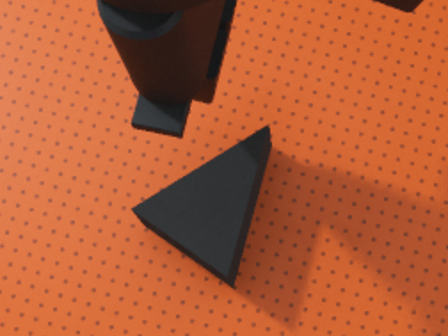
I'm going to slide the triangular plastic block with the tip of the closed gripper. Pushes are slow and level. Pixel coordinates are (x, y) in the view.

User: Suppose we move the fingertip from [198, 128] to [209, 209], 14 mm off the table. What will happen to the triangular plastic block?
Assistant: It slides along with almost no turn.
